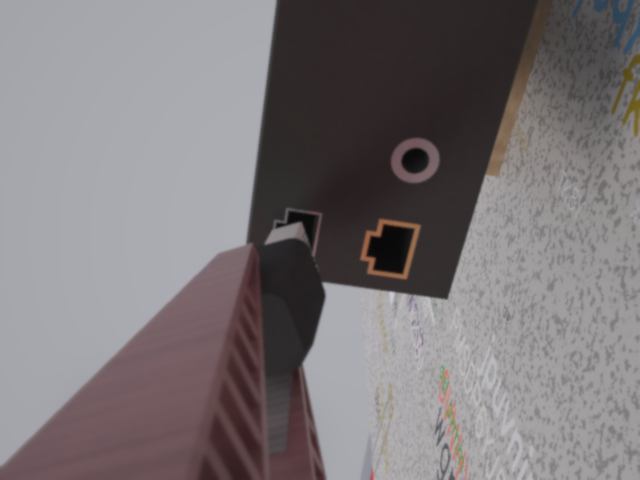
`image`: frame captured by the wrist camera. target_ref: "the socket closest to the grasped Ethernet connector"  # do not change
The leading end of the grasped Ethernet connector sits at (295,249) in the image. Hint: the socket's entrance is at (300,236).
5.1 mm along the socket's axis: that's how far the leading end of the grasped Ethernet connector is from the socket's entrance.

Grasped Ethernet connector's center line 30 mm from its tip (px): (268,313)
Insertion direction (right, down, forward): [0.00, -0.48, 0.88]
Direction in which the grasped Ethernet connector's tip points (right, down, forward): [0.12, -0.35, 0.93]
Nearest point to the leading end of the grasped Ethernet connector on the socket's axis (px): (299,247)
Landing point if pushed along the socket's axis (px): (296,238)
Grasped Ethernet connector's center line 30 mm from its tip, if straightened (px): (289,334)
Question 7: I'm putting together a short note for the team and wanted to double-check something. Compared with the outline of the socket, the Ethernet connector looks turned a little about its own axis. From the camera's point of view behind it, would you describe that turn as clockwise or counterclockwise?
Counterclockwise
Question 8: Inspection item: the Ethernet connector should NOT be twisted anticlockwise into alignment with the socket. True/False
True
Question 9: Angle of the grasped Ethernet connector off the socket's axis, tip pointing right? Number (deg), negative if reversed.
7
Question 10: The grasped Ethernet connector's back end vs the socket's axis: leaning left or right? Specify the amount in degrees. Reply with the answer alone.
Left, 7°
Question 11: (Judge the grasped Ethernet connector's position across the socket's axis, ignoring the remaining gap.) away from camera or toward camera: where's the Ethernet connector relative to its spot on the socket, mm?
away from camera, 0.6 mm
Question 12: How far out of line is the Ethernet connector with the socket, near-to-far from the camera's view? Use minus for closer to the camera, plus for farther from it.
+0.6 mm
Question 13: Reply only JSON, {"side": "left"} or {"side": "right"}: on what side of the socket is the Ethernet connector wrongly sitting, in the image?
{"side": "left"}
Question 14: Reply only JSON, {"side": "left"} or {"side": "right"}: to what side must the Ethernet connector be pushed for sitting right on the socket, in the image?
{"side": "right"}
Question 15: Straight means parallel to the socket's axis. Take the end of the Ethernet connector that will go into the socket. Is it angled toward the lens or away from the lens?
Away from the lens
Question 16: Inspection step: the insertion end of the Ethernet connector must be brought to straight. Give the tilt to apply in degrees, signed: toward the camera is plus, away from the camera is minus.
8°
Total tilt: 11°
